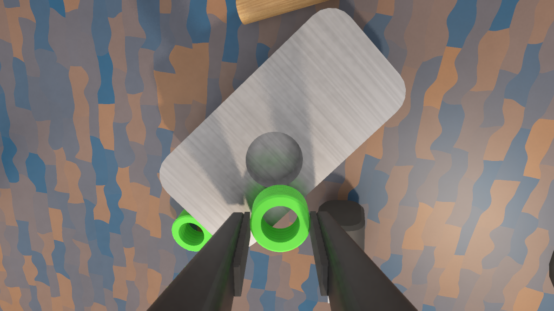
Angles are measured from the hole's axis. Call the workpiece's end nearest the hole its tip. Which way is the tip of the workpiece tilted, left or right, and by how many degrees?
Right, 4 degrees

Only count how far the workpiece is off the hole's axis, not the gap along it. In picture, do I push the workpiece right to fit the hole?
No

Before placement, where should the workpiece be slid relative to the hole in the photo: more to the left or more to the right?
It should be slid more to the left.

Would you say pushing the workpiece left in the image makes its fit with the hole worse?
No

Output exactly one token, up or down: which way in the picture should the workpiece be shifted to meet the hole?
up
